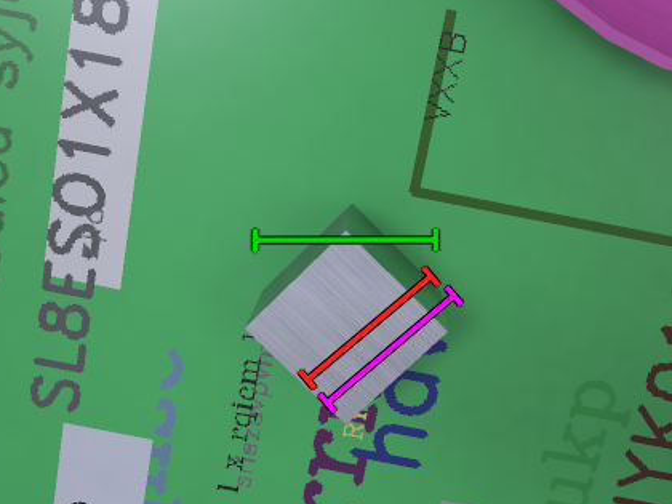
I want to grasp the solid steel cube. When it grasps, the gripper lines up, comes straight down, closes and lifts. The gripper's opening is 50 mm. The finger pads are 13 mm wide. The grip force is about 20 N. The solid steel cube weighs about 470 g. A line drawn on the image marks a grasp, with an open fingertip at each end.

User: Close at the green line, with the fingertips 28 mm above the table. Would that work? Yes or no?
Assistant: No
